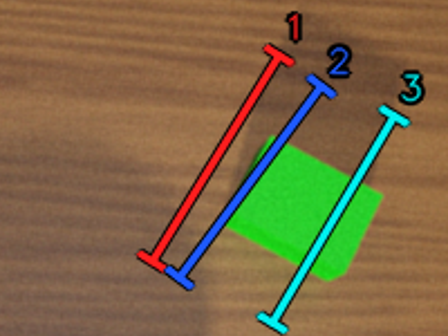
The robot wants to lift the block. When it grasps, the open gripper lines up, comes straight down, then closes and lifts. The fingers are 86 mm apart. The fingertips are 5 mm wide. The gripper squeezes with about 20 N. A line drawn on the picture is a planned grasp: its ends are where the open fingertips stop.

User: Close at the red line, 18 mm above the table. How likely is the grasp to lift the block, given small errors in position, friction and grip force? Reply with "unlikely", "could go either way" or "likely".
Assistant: unlikely
